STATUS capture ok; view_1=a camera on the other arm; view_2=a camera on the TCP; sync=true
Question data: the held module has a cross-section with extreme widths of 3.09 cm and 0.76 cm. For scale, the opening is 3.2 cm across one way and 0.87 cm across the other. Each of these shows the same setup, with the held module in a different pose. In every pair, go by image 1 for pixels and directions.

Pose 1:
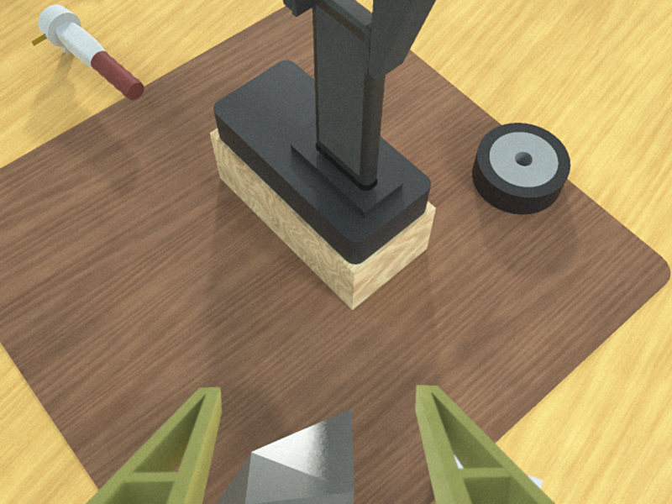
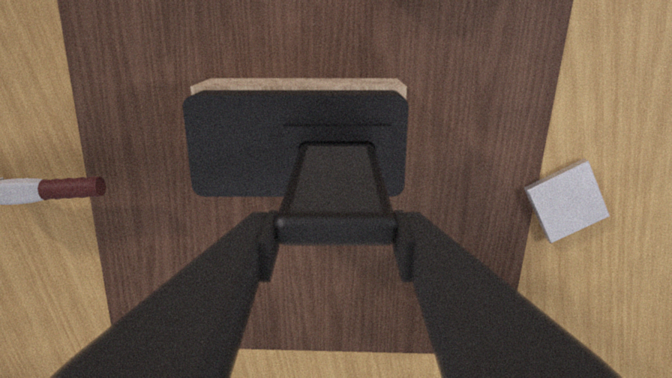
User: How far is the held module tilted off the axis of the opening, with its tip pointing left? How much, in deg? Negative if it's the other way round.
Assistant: 0
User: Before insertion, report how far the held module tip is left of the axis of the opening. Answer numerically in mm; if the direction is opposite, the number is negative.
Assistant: 0.0
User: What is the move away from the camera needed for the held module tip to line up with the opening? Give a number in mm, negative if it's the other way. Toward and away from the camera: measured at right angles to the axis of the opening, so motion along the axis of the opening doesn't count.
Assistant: 0.0
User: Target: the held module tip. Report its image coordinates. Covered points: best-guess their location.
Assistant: (346, 160)

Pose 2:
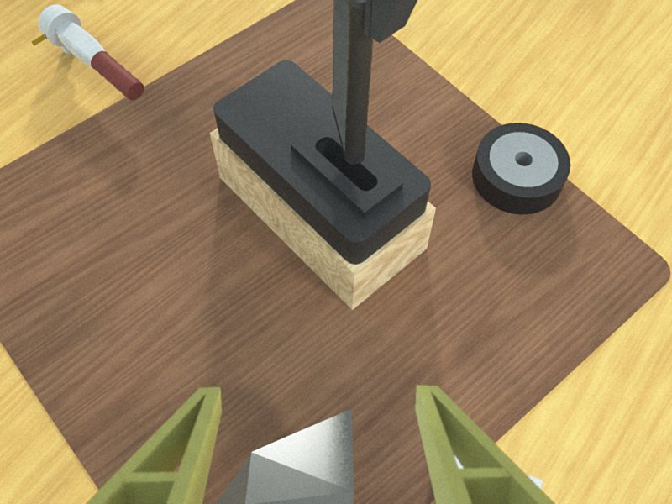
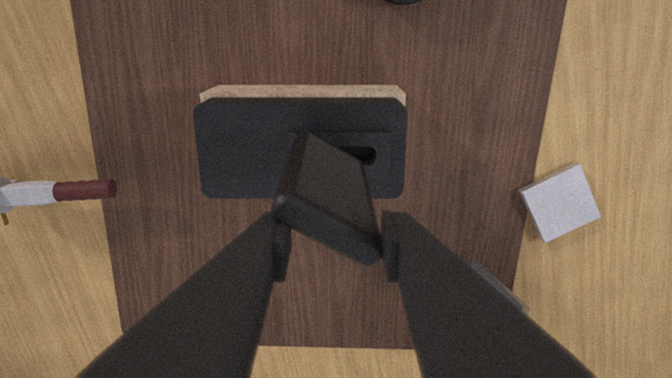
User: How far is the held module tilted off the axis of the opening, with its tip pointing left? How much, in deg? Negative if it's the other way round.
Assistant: 0
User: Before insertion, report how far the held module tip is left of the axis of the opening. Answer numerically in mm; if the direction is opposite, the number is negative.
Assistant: -0.4
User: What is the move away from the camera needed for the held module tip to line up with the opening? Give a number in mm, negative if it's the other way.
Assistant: -6.2
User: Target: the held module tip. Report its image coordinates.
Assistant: (347, 134)

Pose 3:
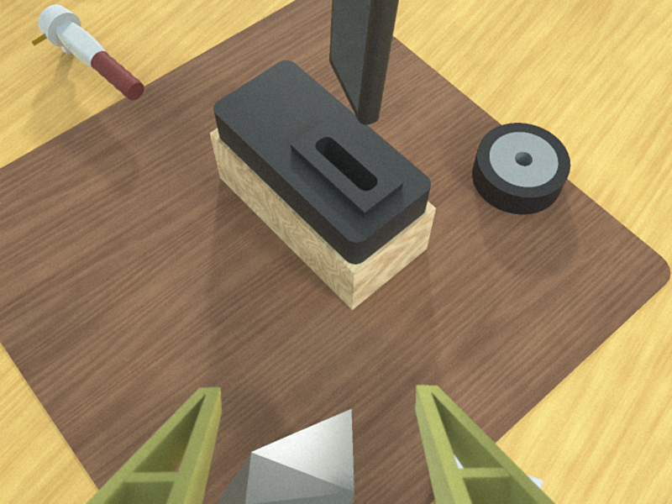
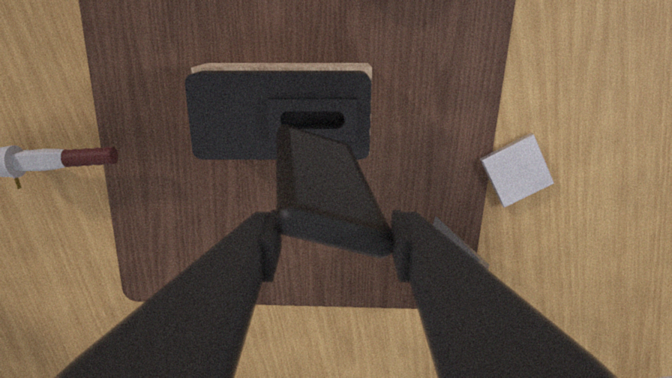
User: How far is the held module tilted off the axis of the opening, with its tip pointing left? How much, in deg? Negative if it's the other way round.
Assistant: 2
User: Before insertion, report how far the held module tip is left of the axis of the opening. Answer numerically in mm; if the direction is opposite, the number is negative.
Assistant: -1.9
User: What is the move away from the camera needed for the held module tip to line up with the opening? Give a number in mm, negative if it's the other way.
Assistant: 2.1
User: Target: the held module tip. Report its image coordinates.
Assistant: (353, 89)

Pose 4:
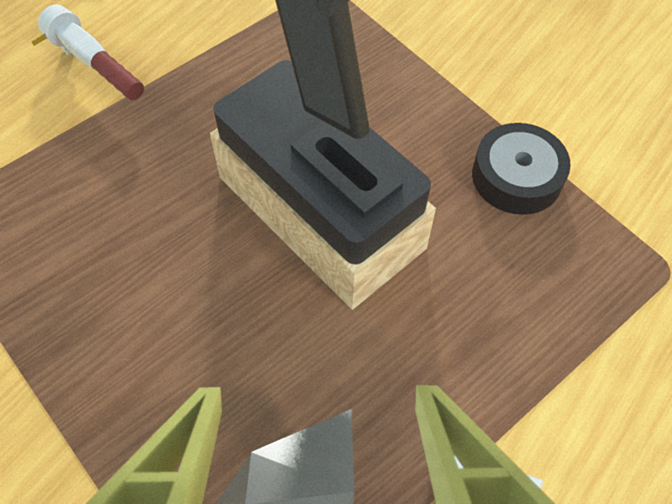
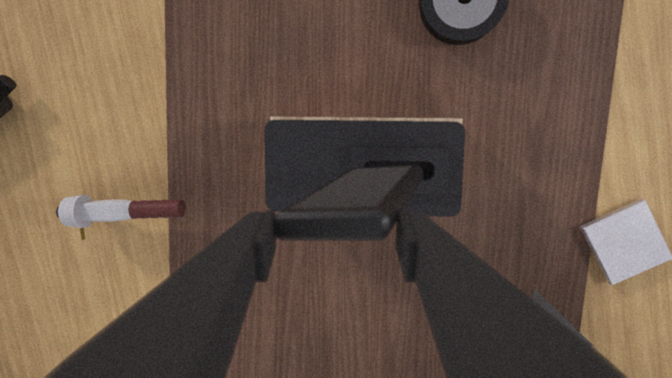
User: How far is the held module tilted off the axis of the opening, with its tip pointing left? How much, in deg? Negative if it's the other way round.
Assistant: -10
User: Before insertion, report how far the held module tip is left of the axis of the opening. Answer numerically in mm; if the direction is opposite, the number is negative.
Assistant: 4.0
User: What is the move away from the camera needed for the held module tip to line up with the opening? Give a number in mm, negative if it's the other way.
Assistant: -4.6
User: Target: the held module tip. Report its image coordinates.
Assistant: (336, 120)

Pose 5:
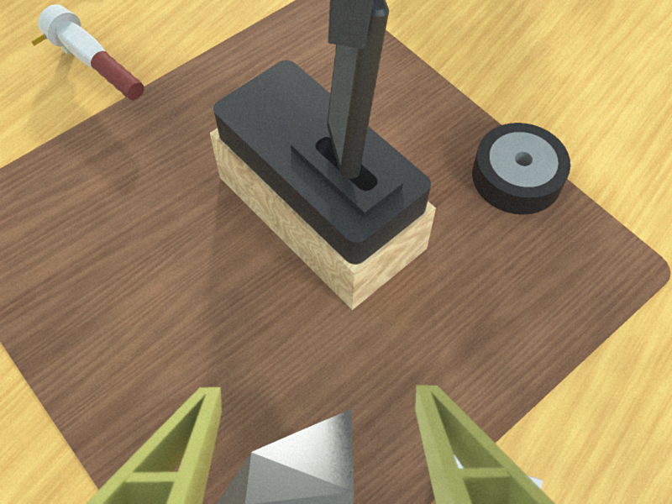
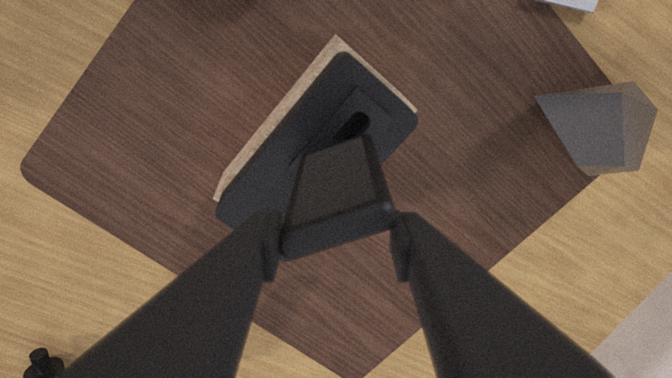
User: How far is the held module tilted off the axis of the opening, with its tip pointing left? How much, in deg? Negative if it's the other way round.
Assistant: 5
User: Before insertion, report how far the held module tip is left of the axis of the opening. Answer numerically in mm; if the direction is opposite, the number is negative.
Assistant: 1.5
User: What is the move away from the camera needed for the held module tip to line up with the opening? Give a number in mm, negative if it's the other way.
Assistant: -2.4
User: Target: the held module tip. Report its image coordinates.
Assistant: (342, 150)

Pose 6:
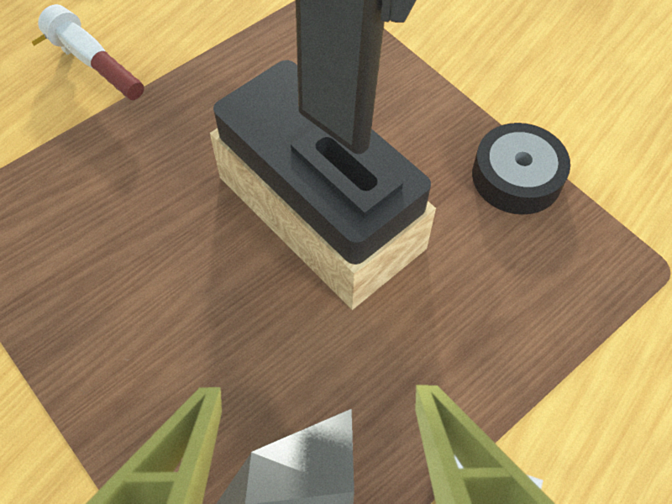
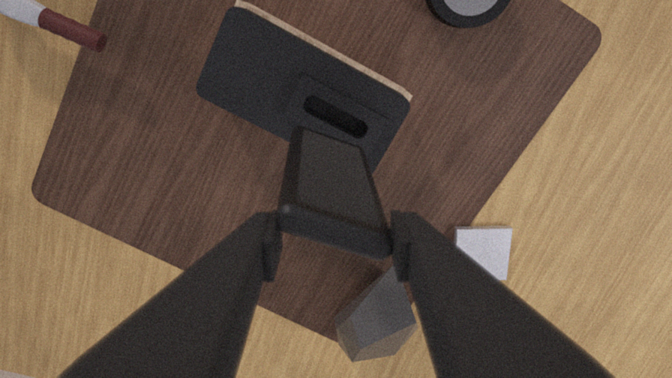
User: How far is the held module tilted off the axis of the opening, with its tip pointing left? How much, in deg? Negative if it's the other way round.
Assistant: 1
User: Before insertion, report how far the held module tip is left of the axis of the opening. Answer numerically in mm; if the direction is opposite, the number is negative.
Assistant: 5.0
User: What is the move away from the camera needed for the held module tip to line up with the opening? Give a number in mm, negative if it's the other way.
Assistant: 4.5
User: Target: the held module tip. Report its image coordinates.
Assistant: (333, 128)
